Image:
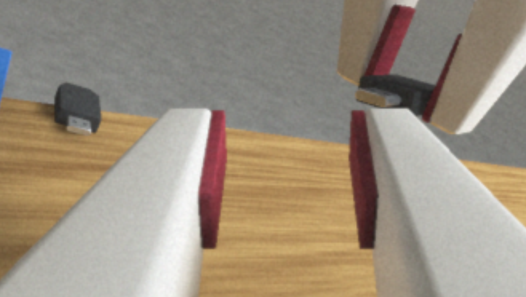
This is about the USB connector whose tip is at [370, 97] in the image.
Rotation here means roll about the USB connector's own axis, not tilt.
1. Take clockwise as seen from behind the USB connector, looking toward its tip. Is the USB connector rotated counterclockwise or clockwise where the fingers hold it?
clockwise

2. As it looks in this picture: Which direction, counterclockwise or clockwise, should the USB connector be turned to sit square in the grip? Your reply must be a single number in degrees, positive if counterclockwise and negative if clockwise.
-10.4
